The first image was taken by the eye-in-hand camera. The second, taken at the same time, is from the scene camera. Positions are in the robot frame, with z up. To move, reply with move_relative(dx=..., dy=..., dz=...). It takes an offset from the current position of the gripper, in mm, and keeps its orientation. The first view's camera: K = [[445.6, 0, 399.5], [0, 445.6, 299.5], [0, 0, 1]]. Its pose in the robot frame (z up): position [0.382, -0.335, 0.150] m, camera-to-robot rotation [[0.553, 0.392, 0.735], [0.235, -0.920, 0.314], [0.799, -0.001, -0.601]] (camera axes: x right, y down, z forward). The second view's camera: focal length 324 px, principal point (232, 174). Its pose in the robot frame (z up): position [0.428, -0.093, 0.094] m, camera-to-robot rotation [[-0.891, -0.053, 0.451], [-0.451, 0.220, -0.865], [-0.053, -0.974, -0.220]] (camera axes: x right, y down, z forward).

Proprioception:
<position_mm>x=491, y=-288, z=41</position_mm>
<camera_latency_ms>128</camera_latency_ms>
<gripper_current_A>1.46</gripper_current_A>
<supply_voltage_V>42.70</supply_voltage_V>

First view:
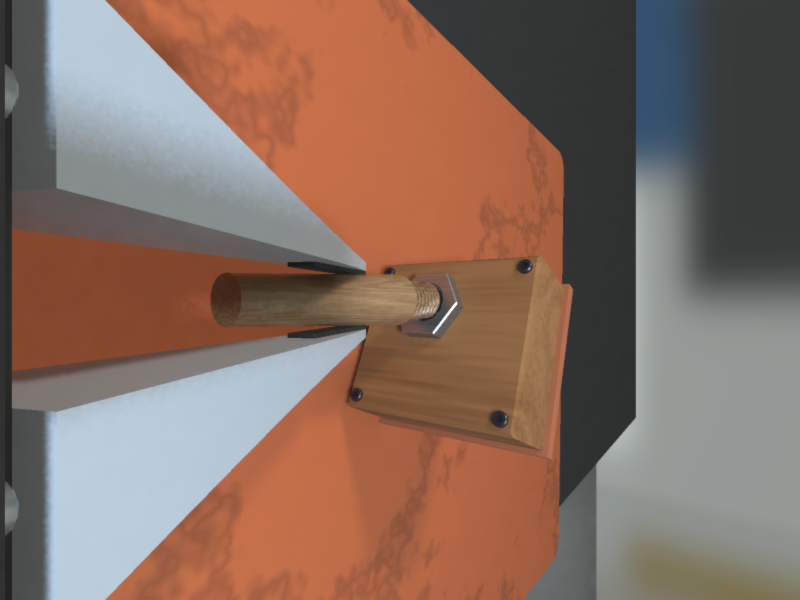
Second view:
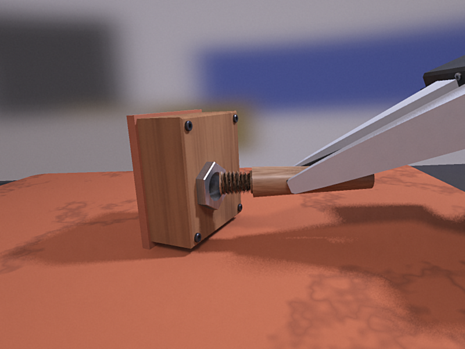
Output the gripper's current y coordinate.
-288
